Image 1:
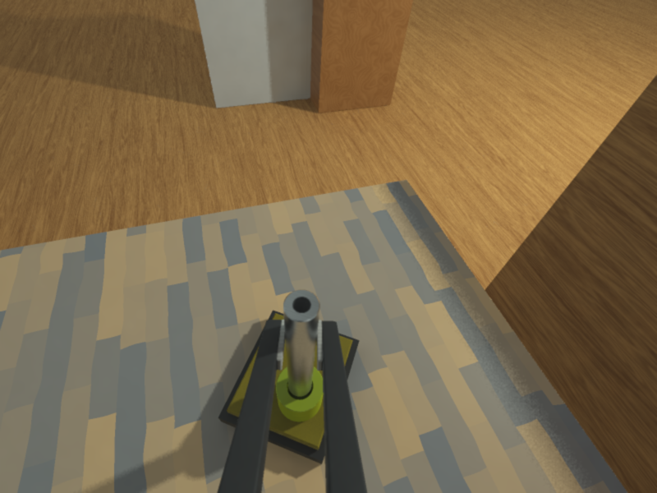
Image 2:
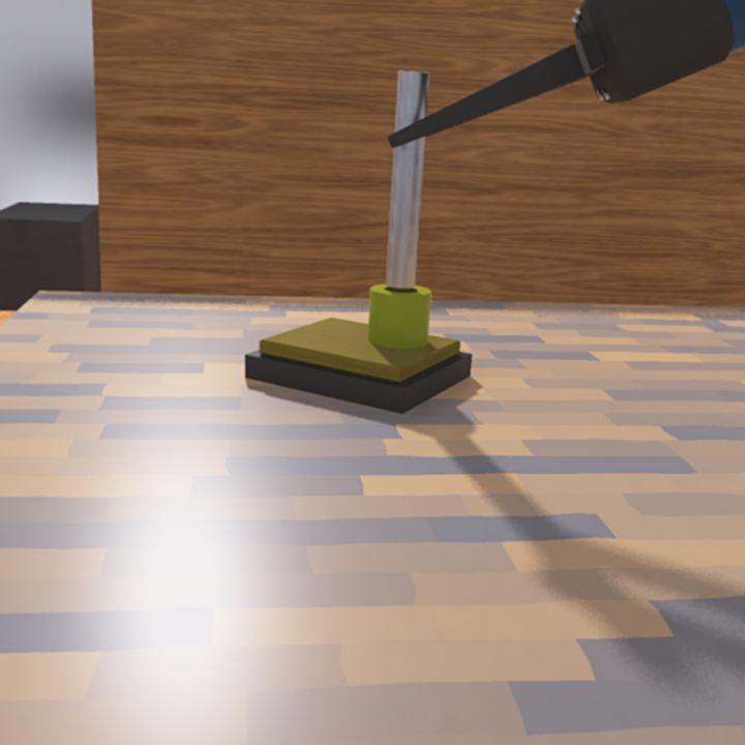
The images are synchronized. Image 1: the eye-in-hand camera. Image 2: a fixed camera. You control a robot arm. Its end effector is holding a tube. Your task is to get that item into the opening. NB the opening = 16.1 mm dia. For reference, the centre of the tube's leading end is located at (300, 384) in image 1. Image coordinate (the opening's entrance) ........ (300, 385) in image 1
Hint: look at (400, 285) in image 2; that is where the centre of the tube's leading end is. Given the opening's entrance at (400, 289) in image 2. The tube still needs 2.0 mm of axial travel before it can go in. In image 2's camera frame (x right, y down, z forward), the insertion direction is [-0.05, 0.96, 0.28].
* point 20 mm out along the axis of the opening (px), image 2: (403, 247)
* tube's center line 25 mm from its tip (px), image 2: (403, 232)
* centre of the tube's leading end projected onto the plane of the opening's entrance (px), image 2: (400, 289)
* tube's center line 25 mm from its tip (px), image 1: (300, 369)
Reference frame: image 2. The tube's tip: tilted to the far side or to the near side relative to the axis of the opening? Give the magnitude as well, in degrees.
0°
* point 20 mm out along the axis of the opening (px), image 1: (300, 374)
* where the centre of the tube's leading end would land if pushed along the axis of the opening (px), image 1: (300, 385)
